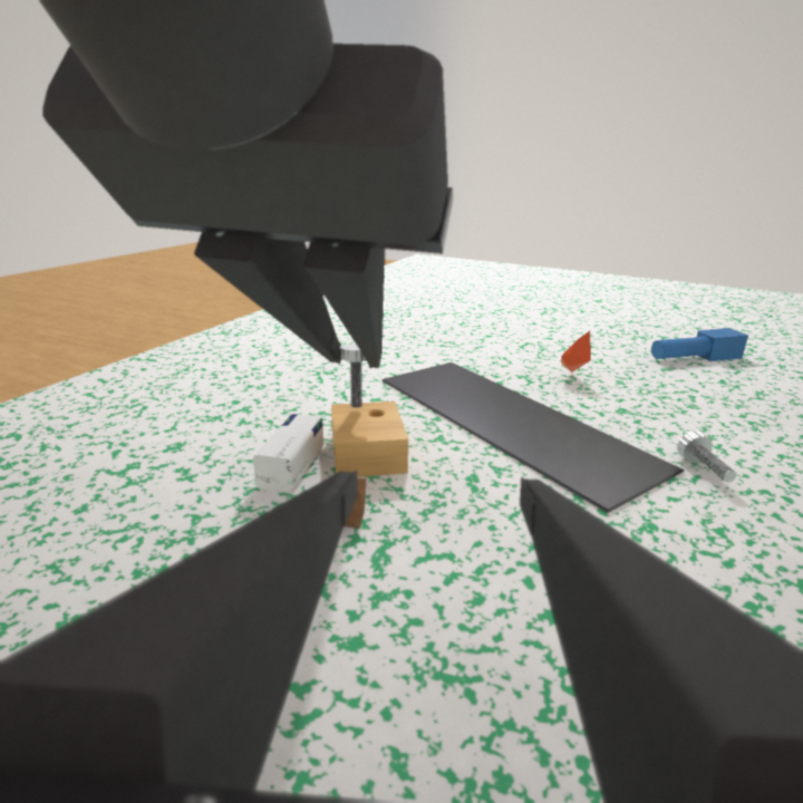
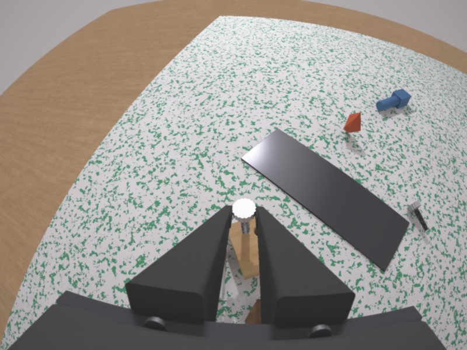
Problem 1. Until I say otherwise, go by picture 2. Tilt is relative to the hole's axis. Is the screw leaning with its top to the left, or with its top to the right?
Top to the left
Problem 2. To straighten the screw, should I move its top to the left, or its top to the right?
Top to the right
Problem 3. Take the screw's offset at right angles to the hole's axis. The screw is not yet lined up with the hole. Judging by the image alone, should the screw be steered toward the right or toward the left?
Toward the right
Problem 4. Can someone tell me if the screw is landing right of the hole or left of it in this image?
It's landing left of it.
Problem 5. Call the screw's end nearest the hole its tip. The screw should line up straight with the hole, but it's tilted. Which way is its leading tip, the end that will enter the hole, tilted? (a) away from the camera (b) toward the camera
b
